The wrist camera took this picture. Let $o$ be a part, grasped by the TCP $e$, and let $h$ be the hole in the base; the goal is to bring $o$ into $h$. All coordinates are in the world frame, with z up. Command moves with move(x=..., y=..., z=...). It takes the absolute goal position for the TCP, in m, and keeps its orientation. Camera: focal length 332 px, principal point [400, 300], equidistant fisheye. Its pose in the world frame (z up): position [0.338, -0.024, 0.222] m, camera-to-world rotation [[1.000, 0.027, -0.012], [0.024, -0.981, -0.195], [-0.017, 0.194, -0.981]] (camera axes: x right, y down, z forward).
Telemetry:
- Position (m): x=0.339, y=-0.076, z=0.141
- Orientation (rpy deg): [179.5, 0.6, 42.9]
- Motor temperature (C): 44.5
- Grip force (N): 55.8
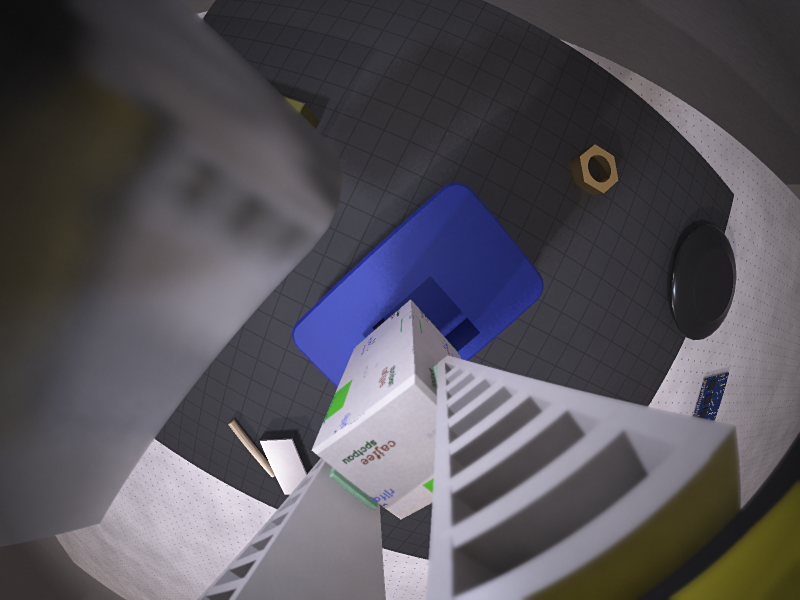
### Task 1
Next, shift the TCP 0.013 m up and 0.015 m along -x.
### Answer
move(x=0.324, y=-0.076, z=0.154)

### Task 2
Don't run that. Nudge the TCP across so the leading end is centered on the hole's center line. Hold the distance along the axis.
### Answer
move(x=0.348, y=-0.069, z=0.141)
